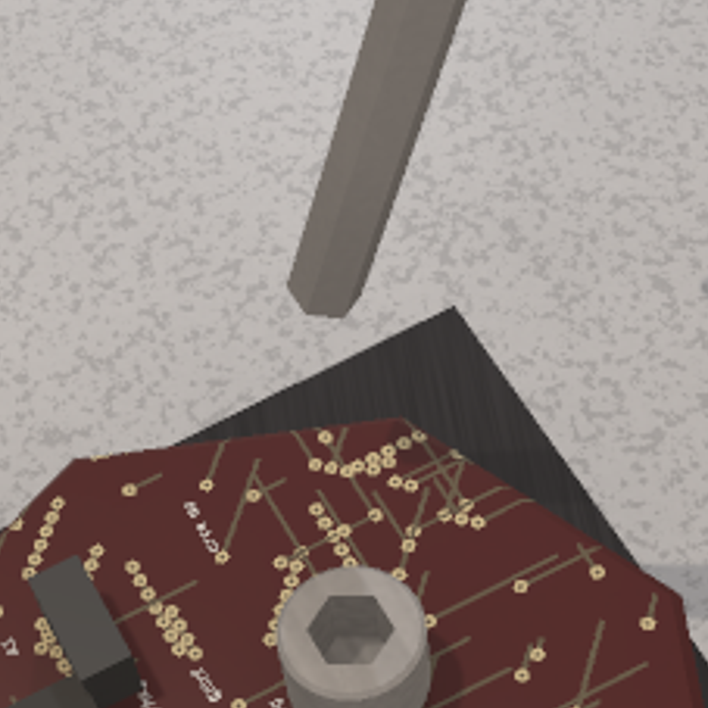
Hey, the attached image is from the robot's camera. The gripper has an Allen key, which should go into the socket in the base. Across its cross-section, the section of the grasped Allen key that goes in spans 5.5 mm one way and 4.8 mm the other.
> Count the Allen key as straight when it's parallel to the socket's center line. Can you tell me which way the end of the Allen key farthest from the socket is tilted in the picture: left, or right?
Right

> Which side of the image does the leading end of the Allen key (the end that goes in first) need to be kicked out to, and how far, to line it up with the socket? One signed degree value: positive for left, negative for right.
-17°

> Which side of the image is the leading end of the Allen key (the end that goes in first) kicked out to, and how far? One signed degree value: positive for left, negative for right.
17°

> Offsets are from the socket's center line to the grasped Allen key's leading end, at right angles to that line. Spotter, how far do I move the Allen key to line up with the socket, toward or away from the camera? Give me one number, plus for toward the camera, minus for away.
+21.9 mm

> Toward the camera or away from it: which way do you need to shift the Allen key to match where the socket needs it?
Toward

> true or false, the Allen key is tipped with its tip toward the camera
true

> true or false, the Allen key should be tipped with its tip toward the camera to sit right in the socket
false

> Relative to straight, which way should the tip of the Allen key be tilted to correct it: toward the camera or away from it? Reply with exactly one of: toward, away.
away
